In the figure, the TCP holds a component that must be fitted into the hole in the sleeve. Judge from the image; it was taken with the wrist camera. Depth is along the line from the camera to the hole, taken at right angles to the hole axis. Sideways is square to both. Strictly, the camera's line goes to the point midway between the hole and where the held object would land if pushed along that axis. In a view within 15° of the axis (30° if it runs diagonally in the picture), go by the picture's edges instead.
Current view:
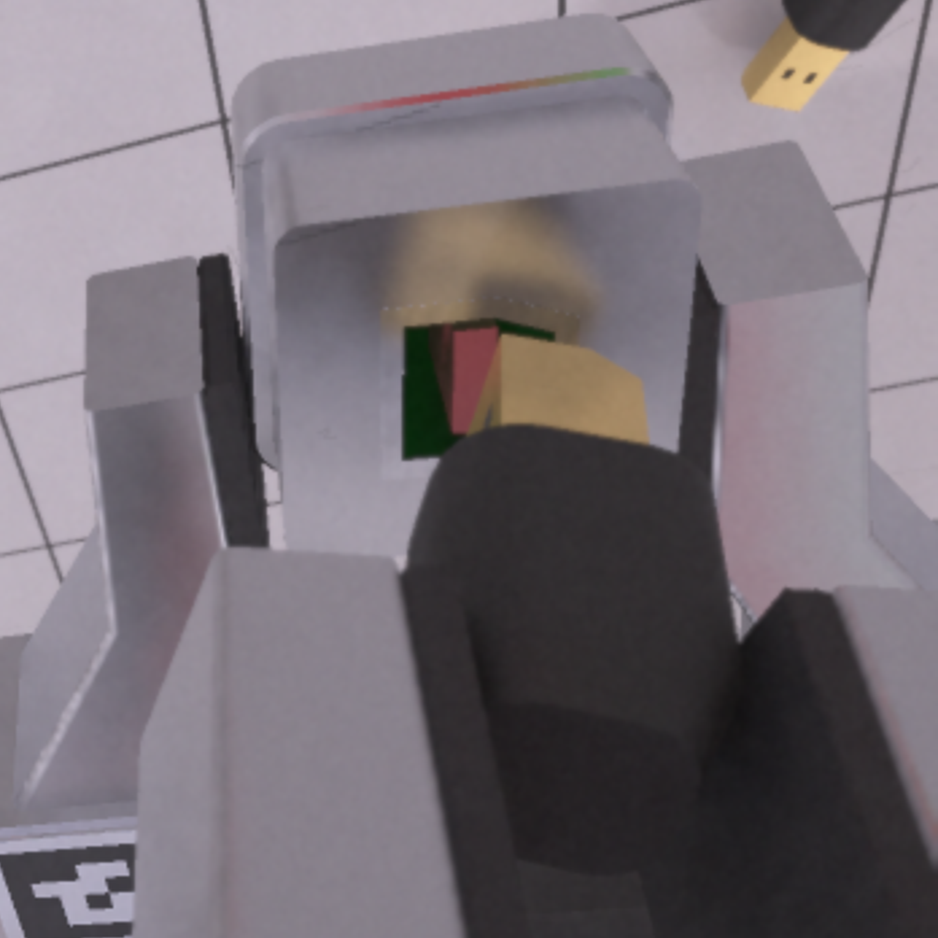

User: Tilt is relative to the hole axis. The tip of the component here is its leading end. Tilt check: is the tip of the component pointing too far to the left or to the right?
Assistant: right
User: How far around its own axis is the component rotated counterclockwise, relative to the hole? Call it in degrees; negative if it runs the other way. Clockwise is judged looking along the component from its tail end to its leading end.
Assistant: -14
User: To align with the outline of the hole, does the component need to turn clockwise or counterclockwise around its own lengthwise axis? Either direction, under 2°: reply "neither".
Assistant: counterclockwise
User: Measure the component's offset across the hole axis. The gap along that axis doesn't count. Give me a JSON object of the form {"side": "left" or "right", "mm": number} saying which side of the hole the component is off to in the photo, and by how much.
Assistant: {"side": "right", "mm": 3.1}
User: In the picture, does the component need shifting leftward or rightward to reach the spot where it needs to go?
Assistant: It needs shifting leftward.
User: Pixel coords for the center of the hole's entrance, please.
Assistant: (476, 388)
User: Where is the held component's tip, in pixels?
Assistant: (550, 410)
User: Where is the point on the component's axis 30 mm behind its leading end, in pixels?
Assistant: (563, 764)
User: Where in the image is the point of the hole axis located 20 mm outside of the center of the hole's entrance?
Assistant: (537, 585)
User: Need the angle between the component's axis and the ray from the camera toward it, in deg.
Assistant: 29°
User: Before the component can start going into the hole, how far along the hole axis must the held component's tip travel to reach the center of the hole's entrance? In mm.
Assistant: 4.1 mm
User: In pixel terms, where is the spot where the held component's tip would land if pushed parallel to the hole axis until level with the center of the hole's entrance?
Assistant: (537, 375)
